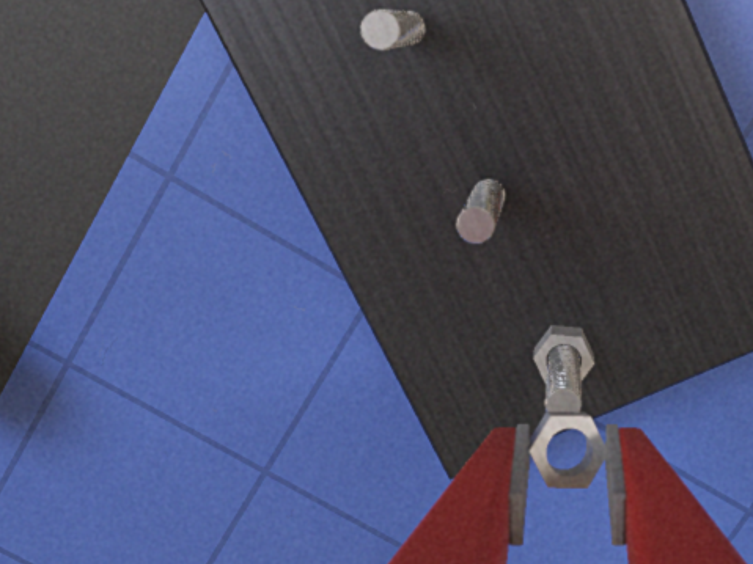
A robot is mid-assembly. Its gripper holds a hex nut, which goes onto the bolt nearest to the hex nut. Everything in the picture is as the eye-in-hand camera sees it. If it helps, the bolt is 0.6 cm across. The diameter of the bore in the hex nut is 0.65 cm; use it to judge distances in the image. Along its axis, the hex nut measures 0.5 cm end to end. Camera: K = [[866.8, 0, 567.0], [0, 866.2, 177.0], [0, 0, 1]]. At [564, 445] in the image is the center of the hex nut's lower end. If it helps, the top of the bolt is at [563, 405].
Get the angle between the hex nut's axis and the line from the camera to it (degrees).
13
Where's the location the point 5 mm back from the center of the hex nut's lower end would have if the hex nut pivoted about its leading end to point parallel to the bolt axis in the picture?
[564, 463]
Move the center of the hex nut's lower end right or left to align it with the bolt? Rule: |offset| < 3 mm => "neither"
neither
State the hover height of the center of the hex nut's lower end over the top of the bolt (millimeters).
14.2
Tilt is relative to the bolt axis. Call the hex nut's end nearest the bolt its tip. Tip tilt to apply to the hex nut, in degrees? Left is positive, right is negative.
-8°
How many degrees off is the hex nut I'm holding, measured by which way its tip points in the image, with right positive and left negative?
-8°
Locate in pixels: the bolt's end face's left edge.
[545, 405]
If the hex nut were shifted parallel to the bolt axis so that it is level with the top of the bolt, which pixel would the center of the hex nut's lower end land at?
[564, 402]
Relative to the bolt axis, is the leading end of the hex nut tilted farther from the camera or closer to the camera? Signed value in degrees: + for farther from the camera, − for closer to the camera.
+18
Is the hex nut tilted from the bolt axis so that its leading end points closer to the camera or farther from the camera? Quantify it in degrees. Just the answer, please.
18° farther
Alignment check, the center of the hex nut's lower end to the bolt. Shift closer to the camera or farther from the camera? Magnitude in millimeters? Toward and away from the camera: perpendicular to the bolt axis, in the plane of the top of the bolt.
0.6 mm farther
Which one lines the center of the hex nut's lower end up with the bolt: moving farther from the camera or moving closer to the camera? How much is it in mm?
0.6 mm farther
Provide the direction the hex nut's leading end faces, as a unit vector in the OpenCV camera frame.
[-0.14, 0.13, 0.98]
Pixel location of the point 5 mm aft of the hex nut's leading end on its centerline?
[569, 452]
